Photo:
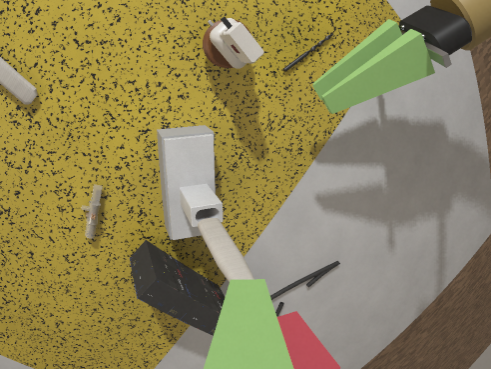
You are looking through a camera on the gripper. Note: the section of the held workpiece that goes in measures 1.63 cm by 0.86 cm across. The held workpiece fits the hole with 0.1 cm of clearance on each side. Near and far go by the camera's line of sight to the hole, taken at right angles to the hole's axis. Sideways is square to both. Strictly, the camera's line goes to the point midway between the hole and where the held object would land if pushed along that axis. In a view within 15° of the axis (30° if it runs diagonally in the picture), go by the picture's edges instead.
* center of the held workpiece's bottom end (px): x=207, y=221
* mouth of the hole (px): x=207, y=215
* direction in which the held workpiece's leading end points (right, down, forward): [-0.36, -0.26, 0.90]
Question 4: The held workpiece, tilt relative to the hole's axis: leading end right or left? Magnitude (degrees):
right, 1.3°
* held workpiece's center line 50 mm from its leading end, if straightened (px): x=231, y=259
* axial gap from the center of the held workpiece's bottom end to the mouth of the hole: 11 mm
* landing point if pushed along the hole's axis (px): x=203, y=214
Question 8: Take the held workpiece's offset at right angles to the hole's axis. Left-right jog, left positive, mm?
-2 mm
